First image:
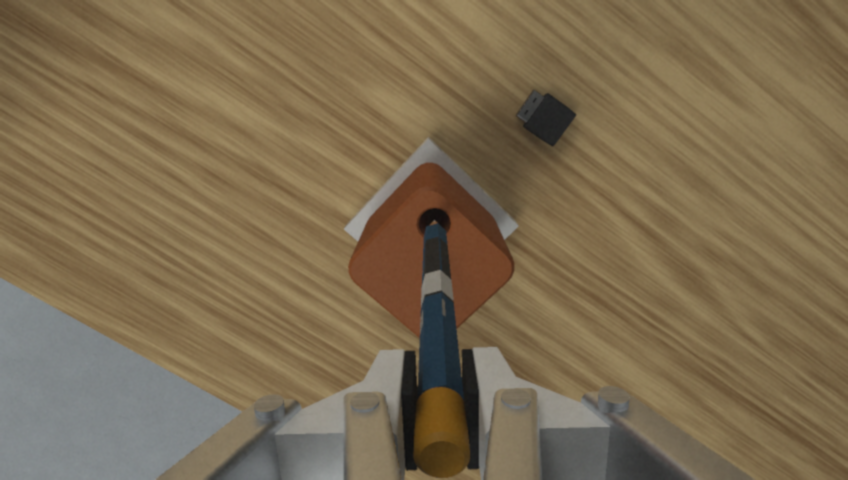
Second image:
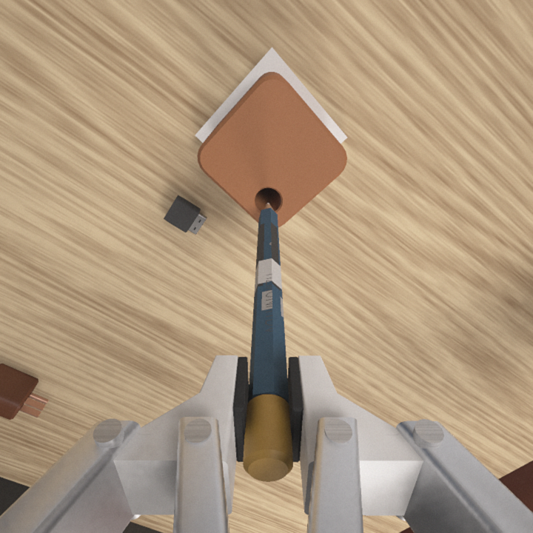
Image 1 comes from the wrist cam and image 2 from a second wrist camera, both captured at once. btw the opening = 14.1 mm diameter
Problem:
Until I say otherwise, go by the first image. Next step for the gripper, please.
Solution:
It's lined up and straight, so slide it straight in.
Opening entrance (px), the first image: [434, 224]
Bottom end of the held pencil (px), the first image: [434, 221]
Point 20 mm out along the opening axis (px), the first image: [435, 238]
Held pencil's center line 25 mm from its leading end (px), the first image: [435, 239]
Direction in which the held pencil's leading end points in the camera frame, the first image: [0.01, -0.31, 0.95]
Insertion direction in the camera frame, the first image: [0.01, -0.31, 0.95]
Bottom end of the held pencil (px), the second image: [268, 203]
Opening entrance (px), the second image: [267, 201]
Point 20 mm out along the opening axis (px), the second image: [267, 215]
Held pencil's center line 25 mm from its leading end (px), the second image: [268, 221]
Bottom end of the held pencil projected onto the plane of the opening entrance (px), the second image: [268, 203]
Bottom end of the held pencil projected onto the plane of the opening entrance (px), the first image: [434, 221]

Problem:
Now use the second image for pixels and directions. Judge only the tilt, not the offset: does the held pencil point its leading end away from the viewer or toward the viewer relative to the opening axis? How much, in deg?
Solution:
0°
